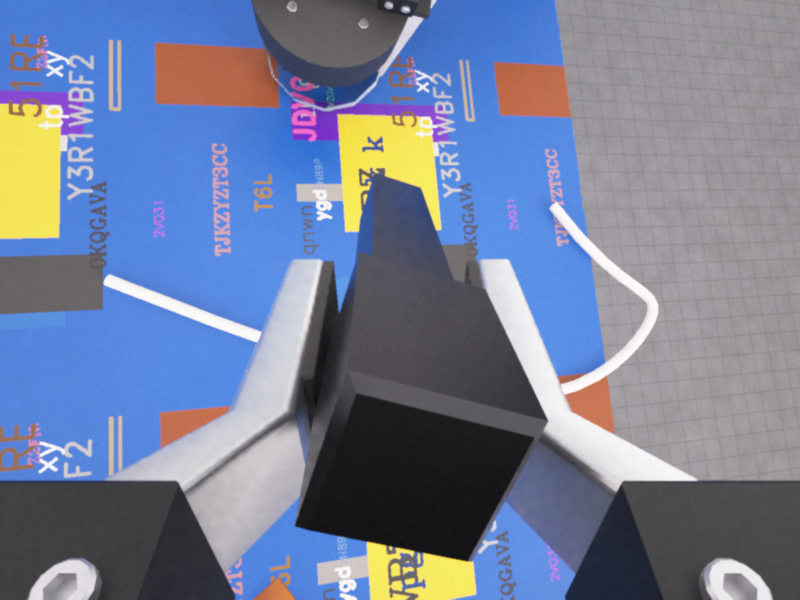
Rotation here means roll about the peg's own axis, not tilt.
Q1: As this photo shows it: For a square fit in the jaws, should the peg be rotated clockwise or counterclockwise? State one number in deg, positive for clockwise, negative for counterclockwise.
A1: -18

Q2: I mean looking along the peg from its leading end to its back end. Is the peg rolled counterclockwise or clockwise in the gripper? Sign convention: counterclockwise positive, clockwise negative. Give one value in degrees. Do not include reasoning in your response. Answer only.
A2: 18

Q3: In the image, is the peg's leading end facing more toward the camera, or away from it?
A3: away
